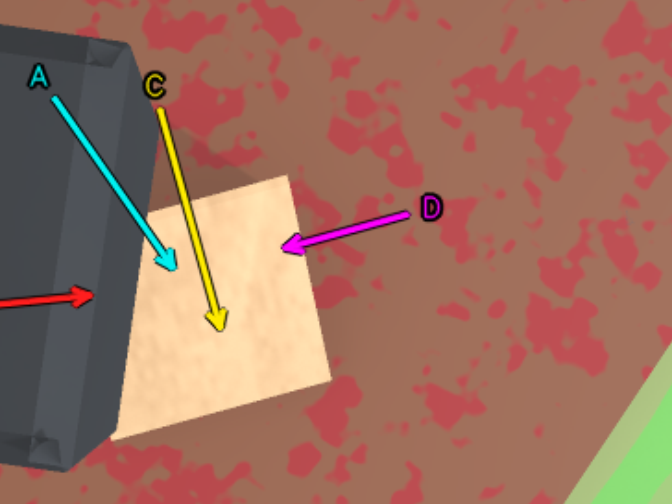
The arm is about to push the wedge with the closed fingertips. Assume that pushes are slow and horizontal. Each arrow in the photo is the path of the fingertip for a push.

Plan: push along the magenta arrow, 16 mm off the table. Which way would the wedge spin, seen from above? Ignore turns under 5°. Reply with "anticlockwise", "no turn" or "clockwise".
no turn
